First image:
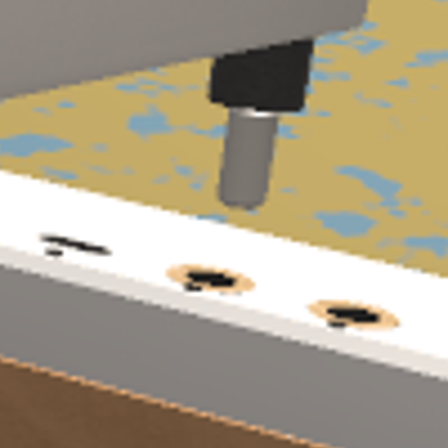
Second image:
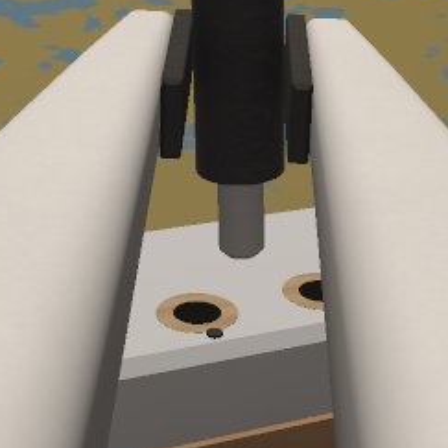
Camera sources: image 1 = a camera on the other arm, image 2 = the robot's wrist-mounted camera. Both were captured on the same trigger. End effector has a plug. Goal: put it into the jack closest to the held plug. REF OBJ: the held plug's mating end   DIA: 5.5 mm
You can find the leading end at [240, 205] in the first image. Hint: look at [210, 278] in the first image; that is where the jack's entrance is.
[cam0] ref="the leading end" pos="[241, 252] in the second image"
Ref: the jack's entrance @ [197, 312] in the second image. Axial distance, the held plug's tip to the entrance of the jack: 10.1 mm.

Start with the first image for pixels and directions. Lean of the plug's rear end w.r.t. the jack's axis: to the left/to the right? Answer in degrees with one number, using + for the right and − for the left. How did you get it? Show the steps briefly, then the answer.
Leading end at [240, 205]
10 mm back along its center line: [254, 112]
If it were straight, that would be at [257, 113]
The difference has a component of 3.7 px to the left
At about 9.26 px/mm, that's 3.7 / 9.26 = 0.4 mm
Its rear end leans asin(0.4 / 10) = 2° that way, so its leading end points to the right
=> -2
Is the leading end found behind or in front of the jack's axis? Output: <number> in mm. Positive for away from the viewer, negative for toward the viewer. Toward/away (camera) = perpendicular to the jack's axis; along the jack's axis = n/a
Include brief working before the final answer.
The first image: leading end at [240, 205], jack at [210, 278]
The second image: leading end at [241, 252], jack at [197, 312]
Let g be the gap along the axis, d the offset away from the first image's camera, and s the offset to the right in the first image
s ≈ 1.7 mm
In the first image it looks 8.2 mm out along the axis: 0.97 g + 0.26 d = 8.2
In the second image it looks 5.1 mm across the axis (right is positive): -0.66 d + 0.75 s = 5.1
Solving: g = 10.0 mm, d = -5.8 mm
=> -5.8
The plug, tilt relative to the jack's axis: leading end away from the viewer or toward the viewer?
Toward
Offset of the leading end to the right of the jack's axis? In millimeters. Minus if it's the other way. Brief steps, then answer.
Leading end at [240, 205], jack at [210, 278]
Gap along the axis ≈ 10.1 mm
Pushed straight in, it lands at [223, 294]
Its miss has a component of 15.3 px to the right
Scale that way ≈ 8.83 px/mm
Offset = 15.3 / 8.83 = 1.7 mm
=> 1.7
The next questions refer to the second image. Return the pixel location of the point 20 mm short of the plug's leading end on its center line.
[239, 96]
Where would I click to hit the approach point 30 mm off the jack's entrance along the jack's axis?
[204, 86]
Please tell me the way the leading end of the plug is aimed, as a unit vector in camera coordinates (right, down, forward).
[0.00, 0.94, 0.33]
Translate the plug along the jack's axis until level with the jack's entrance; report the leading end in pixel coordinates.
[238, 326]
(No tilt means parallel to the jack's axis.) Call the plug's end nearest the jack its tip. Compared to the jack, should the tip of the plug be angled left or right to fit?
Left.
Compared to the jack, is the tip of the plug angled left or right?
Right.
